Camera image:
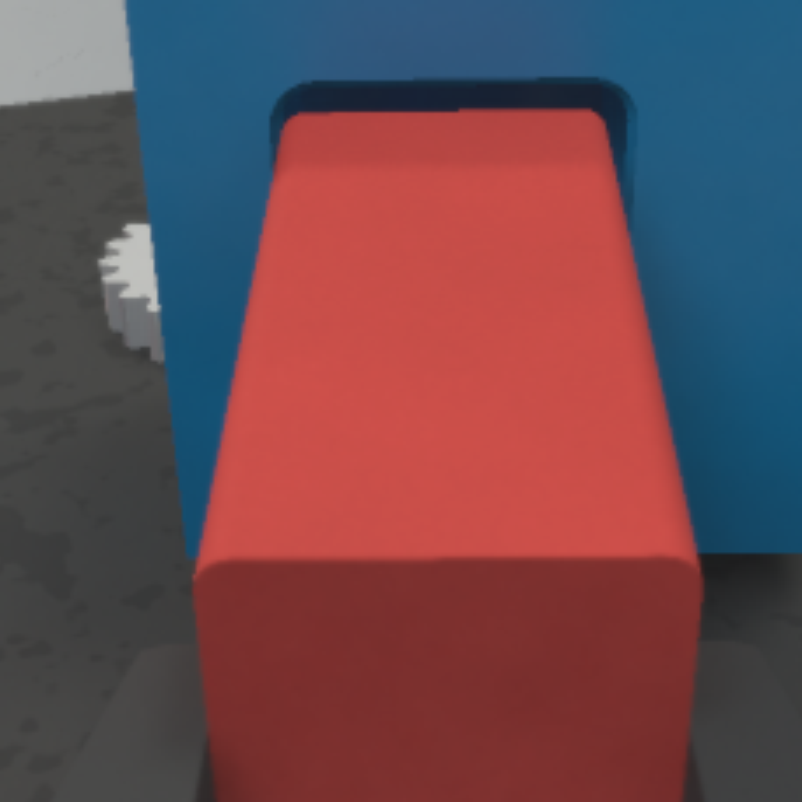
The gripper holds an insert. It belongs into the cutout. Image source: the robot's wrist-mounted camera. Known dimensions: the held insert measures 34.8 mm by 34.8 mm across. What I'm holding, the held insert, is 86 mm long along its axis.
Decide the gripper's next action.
It's lined up and straight, so push it straight in.
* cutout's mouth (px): [453, 254]
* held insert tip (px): [444, 264]
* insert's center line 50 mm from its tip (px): [446, 499]
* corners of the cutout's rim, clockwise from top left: [276, 90], [630, 85], [612, 401], [296, 404]
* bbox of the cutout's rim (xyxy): [276, 85, 630, 404]
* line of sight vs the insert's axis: 24 degrees
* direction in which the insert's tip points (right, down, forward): [0.01, -0.60, 0.80]
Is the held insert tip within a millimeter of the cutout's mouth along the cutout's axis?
no
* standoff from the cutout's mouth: 2.7 mm
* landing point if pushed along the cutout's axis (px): [444, 254]
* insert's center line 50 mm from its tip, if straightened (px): [446, 500]
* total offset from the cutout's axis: 1.1 mm
